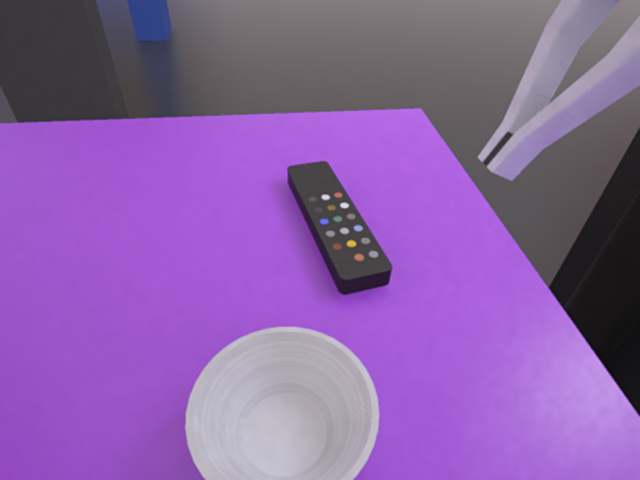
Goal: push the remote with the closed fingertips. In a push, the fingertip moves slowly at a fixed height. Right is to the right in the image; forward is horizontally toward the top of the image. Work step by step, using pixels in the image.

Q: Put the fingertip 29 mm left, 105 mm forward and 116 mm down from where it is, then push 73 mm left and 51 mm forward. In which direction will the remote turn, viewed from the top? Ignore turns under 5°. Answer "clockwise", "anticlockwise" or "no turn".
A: Center of mass: (332, 218)
Path: (386, 215) to (306, 181)
Looking along the push, its line passes 33 mm right of the center of mass.
Pushing on the right turns it counterclockwise.
Answer: anticlockwise
